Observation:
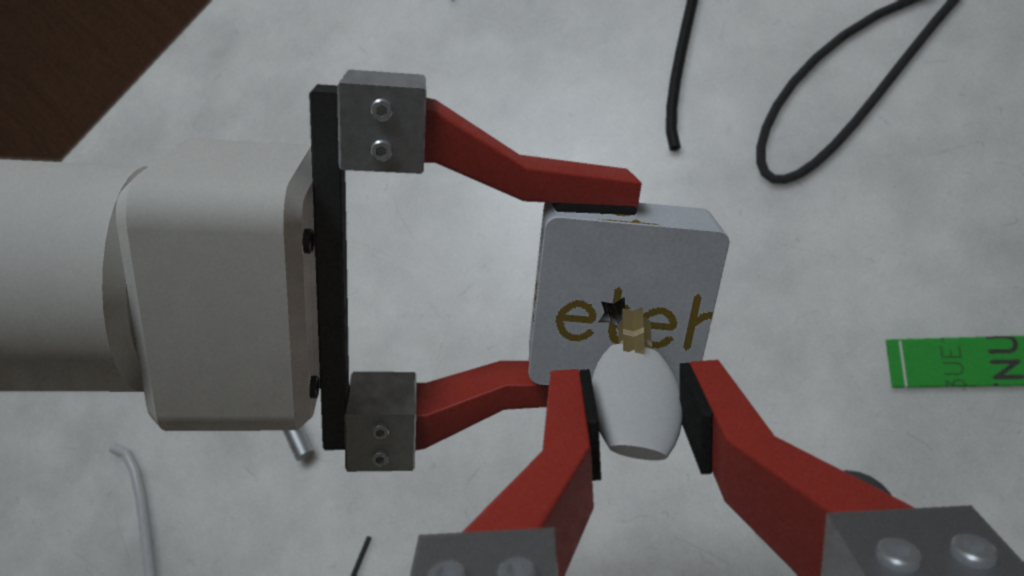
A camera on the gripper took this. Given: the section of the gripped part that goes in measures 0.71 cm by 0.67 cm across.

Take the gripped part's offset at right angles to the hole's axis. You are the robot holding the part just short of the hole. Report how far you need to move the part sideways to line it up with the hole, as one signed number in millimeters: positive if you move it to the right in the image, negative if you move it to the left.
-4 mm

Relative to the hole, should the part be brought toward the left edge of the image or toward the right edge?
It should be brought toward the left edge.

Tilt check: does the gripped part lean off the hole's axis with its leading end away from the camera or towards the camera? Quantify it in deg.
towards, 9.9°

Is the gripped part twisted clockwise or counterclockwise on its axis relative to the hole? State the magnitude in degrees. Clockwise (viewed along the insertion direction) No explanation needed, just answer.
clockwise, 2.7°

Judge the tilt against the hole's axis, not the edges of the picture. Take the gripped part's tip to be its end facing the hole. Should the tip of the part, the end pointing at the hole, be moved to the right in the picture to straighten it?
No

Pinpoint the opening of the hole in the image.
[615, 313]

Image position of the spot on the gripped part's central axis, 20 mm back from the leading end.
[635, 380]

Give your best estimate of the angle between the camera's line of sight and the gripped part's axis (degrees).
38.5°

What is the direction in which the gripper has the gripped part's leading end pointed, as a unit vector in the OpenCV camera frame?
[0.12, -0.59, 0.80]

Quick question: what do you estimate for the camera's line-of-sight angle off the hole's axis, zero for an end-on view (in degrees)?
27.2°

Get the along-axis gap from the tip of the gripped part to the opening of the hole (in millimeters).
5 mm

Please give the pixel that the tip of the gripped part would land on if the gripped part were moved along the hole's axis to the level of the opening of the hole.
[631, 308]
